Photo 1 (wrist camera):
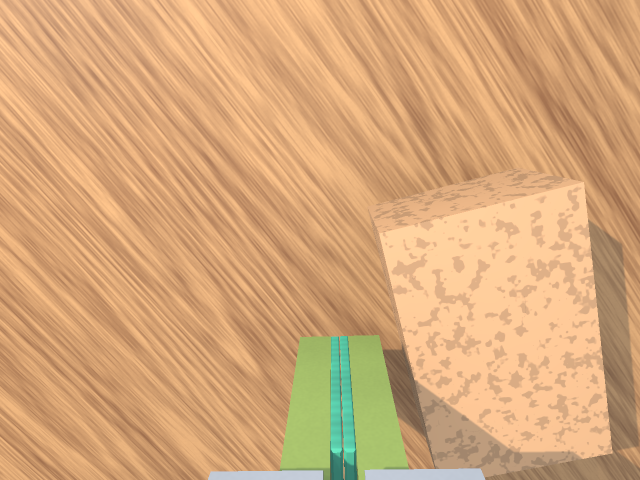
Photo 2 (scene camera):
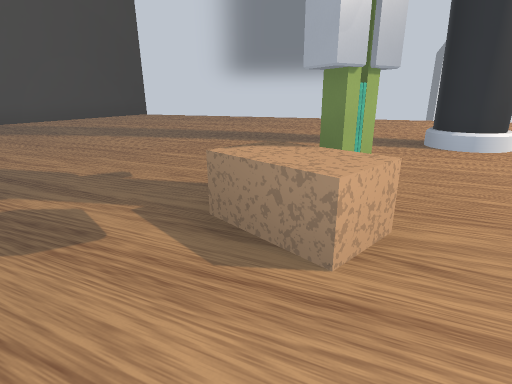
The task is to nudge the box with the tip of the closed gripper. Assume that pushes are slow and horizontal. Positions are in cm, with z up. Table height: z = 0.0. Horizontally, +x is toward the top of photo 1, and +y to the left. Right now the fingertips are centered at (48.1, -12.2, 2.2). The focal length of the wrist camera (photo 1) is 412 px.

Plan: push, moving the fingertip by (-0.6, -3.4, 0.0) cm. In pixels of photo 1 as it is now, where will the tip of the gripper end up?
(454, 381)

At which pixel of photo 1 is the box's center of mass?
(480, 320)

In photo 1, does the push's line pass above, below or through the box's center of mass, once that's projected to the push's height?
Below it

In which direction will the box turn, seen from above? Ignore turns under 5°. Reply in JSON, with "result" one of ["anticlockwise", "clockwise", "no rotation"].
{"result": "anticlockwise"}
